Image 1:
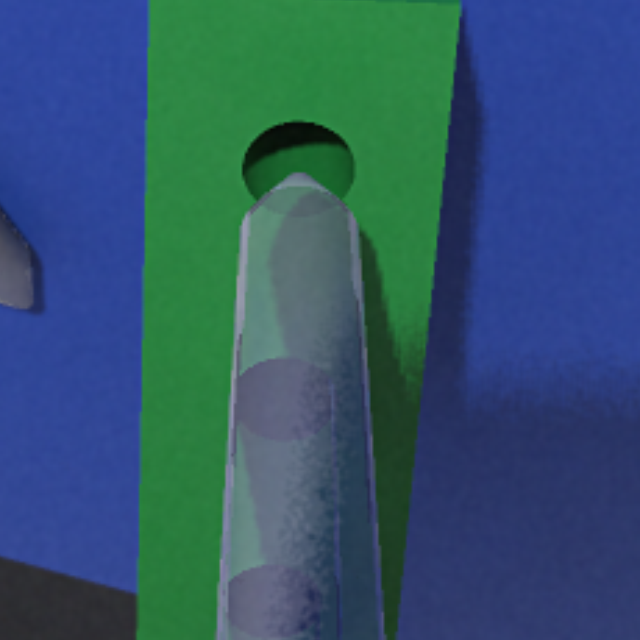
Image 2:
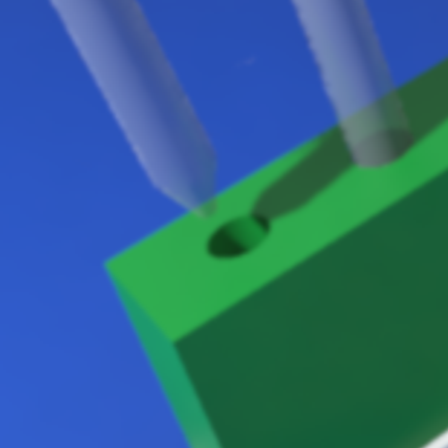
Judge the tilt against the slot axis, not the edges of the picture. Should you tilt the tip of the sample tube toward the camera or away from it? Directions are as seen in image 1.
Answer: toward
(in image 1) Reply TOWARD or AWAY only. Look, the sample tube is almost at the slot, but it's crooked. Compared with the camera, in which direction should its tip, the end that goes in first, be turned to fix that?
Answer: TOWARD
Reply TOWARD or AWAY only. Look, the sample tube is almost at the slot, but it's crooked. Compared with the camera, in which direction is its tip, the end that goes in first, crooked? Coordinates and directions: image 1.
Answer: AWAY
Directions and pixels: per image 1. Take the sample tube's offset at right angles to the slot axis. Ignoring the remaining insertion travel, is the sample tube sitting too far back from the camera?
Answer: No.
